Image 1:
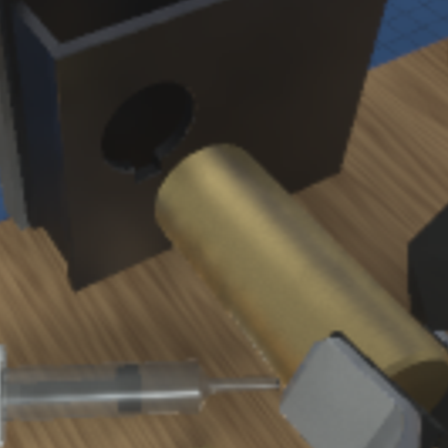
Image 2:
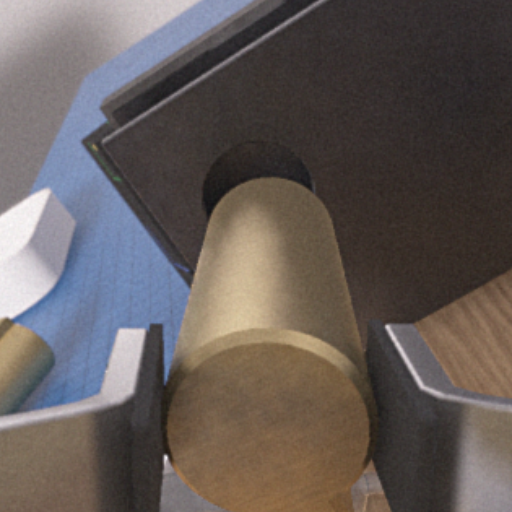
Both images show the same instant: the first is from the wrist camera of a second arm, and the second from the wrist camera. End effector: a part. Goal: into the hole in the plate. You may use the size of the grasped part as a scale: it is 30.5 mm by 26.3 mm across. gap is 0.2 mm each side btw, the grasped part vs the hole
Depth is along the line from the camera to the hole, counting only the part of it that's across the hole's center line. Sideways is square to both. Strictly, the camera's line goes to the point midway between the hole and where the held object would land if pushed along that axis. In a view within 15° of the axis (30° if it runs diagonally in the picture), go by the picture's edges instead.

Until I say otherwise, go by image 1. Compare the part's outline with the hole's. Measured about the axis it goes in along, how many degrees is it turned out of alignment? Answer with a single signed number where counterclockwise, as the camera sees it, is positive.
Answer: -4 degrees

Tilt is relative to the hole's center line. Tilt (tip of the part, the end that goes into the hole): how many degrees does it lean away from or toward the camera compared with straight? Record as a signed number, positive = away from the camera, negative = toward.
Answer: 8°

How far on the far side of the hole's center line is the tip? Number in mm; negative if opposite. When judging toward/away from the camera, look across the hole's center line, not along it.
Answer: 0

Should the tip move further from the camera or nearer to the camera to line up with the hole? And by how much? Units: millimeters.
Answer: 0 mm
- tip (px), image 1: [203, 189]
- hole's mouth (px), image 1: [149, 128]
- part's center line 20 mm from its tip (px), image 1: [249, 241]
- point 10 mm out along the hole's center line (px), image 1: [170, 152]
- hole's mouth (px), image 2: [258, 196]
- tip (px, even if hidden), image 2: [270, 236]
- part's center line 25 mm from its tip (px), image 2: [269, 284]
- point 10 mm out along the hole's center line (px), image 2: [262, 211]
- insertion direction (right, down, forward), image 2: [-0.06, -0.37, 0.93]
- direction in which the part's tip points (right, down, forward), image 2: [0.06, -0.30, 0.95]
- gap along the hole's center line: 24 mm
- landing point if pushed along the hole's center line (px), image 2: [258, 196]
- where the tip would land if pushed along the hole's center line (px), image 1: [149, 128]
